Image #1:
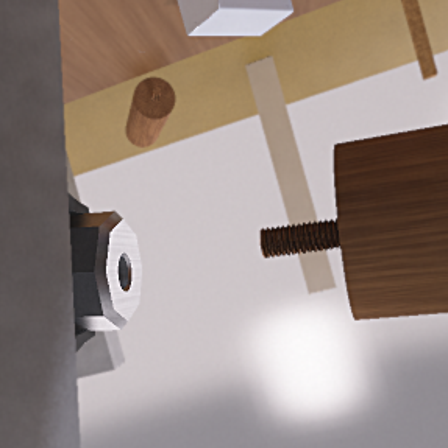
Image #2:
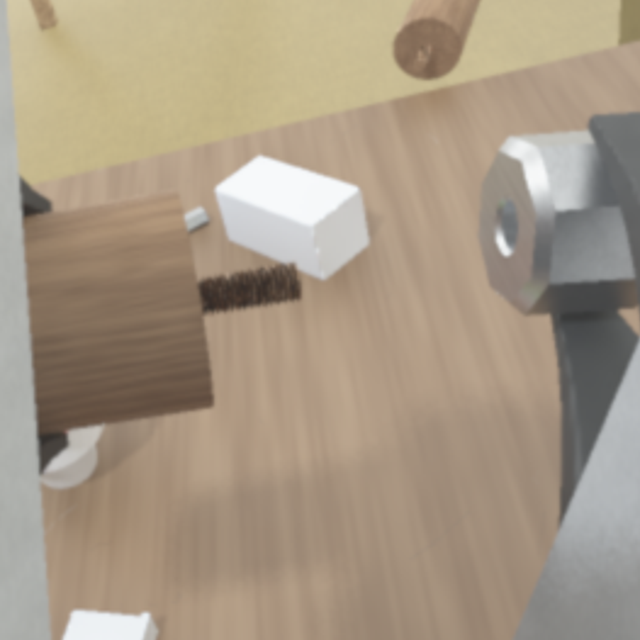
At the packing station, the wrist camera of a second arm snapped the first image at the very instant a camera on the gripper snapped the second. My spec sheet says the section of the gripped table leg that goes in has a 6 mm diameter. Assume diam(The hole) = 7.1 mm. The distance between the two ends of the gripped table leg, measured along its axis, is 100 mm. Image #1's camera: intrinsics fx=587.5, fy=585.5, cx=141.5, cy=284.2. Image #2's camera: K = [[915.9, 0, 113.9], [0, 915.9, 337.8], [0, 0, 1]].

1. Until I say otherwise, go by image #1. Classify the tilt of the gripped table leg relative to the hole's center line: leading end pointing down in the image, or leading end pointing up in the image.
Down

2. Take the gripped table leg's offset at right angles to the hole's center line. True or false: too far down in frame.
False

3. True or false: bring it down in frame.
True

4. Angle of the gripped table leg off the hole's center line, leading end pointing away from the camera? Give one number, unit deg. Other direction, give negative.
4

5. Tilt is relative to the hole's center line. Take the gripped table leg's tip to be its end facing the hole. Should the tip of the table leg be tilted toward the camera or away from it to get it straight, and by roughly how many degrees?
Toward the camera, 4°

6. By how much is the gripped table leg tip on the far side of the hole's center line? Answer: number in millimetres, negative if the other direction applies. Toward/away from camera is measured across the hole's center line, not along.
-4

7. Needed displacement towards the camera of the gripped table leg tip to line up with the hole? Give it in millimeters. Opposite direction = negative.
-4

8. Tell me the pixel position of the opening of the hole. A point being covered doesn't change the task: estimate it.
[125, 272]

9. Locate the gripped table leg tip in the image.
[263, 243]

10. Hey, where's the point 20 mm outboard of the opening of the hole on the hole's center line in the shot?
[218, 268]

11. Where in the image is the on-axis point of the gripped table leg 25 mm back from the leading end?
[407, 224]

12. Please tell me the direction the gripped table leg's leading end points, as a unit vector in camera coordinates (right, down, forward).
[-0.91, 0.10, 0.40]

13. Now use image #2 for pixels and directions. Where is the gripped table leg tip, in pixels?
[297, 280]

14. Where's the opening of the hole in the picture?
[506, 225]

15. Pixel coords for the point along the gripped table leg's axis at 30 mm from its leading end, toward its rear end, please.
[90, 316]

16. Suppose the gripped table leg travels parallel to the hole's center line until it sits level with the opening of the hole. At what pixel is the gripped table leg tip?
[508, 266]

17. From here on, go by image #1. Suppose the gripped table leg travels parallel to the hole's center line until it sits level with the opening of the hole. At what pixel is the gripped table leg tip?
[117, 251]
